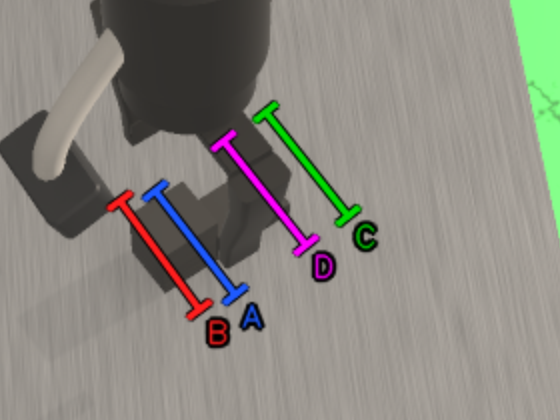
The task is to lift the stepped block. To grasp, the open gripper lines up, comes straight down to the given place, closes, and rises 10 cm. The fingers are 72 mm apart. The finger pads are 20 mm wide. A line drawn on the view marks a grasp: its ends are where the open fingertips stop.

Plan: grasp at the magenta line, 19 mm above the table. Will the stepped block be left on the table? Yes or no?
Yes
